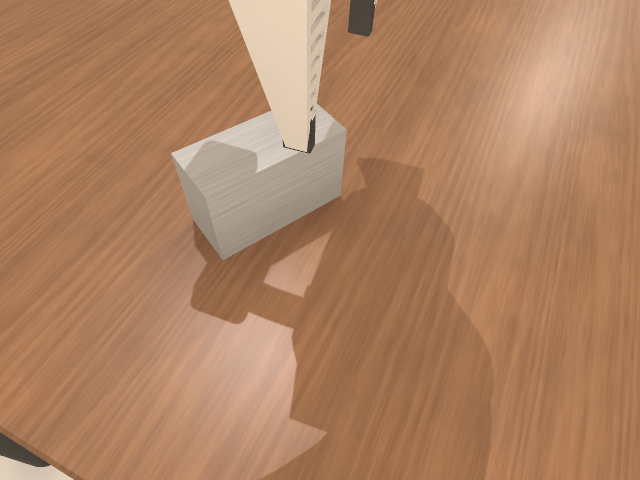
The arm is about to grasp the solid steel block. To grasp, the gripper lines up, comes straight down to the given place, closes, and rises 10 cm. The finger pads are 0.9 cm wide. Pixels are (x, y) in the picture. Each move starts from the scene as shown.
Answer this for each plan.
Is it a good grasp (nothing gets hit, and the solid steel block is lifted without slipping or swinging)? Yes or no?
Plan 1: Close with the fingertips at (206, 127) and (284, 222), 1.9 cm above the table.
Yes
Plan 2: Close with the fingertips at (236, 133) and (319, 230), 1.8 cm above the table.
Yes
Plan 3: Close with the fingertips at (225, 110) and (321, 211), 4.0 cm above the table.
Yes
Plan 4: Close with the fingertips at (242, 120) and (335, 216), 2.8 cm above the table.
Yes
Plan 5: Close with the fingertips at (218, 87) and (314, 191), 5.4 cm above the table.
No
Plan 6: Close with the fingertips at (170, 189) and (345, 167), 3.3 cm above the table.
No
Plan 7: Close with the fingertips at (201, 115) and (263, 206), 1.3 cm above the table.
No
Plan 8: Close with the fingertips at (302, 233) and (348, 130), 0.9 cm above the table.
No
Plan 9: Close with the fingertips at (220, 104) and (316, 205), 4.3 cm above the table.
Yes
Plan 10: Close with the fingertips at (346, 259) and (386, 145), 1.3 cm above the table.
No
